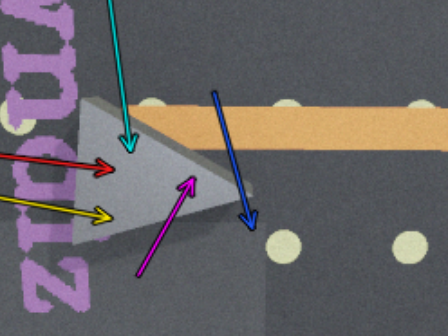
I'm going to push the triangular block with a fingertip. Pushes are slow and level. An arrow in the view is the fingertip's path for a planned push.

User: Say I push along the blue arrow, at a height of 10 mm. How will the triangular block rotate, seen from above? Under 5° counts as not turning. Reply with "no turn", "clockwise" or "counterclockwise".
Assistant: clockwise
